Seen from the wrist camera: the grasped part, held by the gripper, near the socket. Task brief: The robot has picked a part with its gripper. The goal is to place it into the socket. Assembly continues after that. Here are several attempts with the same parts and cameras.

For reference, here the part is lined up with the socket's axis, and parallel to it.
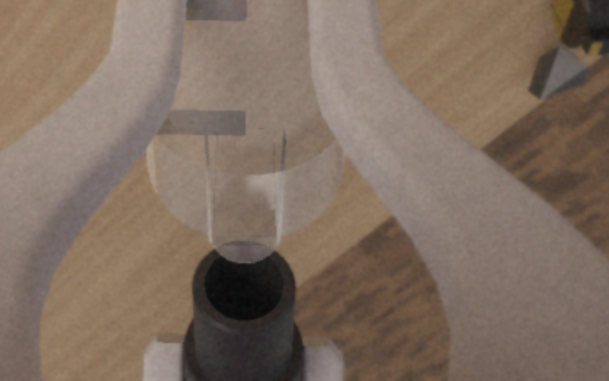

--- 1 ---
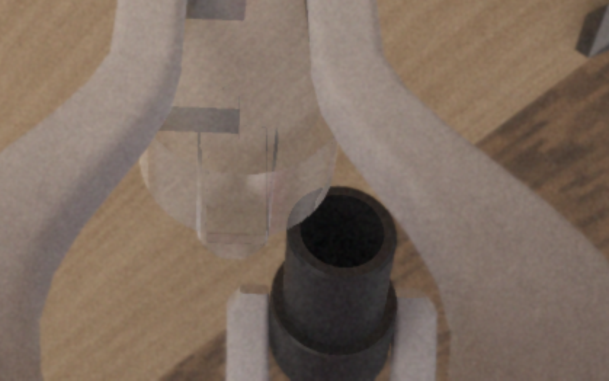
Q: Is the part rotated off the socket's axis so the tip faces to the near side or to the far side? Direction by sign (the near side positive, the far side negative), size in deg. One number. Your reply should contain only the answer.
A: 0.8

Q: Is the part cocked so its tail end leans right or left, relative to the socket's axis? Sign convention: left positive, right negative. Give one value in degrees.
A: -1.9
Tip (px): (232, 228)
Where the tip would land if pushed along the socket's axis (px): (232, 229)

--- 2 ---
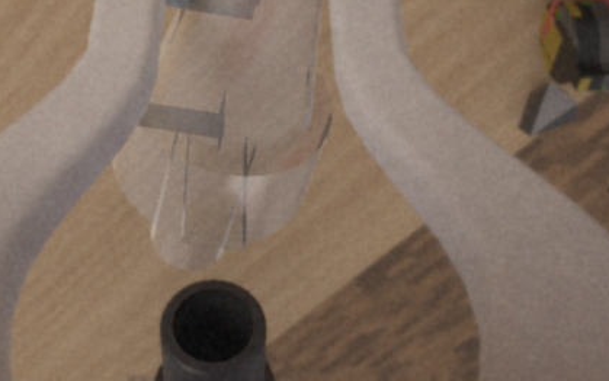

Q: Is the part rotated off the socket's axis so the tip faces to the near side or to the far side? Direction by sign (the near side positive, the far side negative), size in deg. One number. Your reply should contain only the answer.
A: -0.4

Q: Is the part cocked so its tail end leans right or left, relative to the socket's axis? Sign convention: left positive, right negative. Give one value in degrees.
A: -11.5
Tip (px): (187, 239)
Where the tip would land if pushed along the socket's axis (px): (190, 303)

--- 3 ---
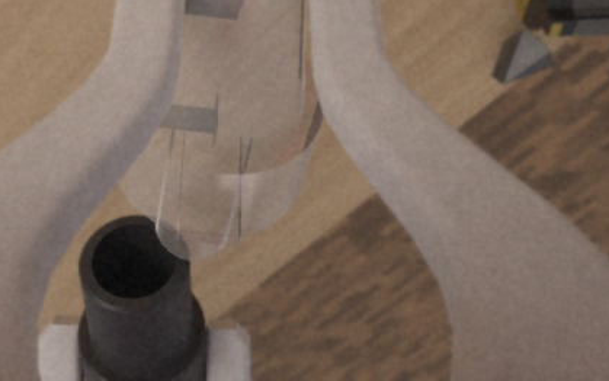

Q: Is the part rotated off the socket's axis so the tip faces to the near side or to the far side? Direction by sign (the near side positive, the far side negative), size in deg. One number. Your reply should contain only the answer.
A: -1.1

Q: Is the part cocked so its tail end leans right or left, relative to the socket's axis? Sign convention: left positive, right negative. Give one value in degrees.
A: -8.6
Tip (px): (191, 229)
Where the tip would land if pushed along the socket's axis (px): (192, 237)

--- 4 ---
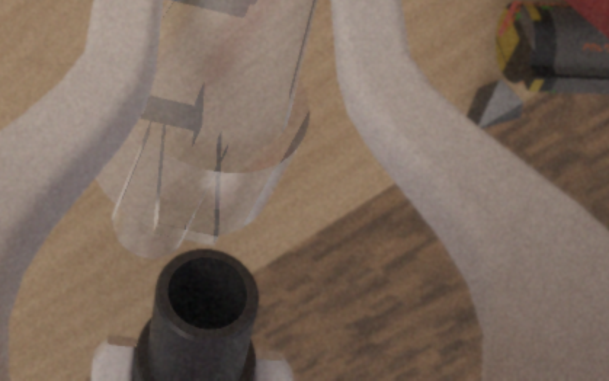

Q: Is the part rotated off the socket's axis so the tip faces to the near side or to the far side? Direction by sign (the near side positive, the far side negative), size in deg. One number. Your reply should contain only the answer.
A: 1.6

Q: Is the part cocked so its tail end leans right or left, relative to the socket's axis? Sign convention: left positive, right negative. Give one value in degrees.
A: -11.1
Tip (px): (147, 226)
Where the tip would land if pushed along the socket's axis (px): (141, 285)

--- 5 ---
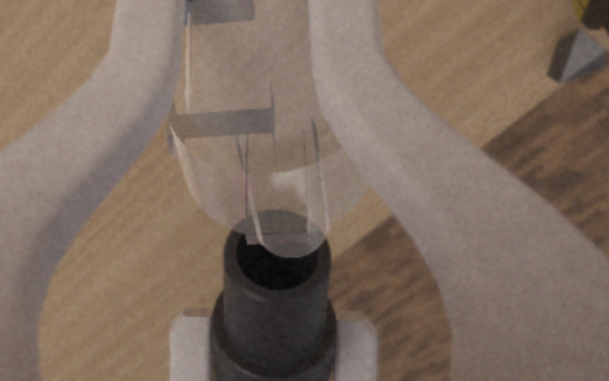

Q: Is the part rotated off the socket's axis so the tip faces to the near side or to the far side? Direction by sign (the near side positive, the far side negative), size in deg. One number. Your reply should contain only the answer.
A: -1.5

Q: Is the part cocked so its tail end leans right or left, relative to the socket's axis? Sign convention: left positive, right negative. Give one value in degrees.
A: 7.8
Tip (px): (292, 226)
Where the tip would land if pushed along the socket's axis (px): (291, 246)

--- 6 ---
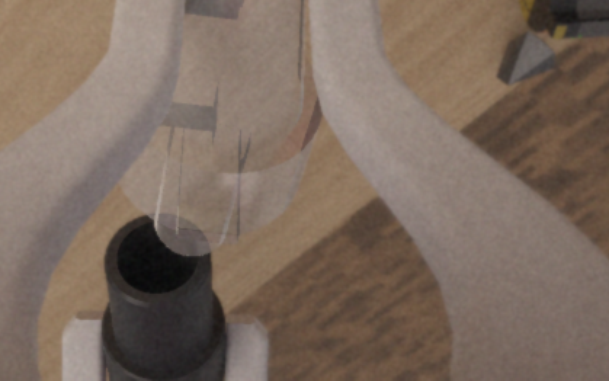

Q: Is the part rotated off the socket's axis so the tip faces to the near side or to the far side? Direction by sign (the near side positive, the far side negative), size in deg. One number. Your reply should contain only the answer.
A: -1.8

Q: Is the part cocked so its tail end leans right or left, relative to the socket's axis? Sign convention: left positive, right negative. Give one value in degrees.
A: -8.7
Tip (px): (190, 225)
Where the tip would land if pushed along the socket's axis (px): (191, 249)

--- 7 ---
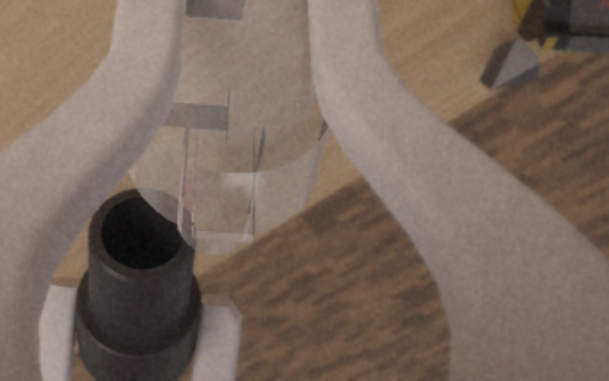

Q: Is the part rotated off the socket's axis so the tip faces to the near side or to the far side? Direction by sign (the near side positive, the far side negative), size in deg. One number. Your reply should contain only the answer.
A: 0.0

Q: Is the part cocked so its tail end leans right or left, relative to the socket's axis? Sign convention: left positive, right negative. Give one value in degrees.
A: 0.0
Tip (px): (213, 223)
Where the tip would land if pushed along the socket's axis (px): (212, 232)
